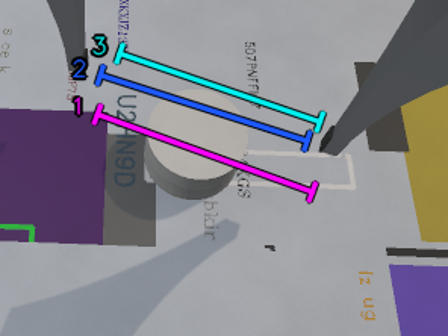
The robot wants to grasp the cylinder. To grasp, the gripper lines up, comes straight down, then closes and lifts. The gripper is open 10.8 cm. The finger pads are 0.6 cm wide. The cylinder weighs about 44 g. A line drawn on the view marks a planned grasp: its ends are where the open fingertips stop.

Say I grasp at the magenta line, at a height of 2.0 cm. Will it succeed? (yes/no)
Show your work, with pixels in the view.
Open fingertips: (97, 114) and (312, 191)
Way in: clear.
The fingers overlap it by 0.7 cm from their tips.
Width at the pads: 4.6 cm
Once gripped, the pads press on it about 5° from head-on.
Weight: about 44 g
Center of mass: (193, 144), 0.6 cm horizontally from the middle of where it's gripped
The pads can hold that.
Answer: yes
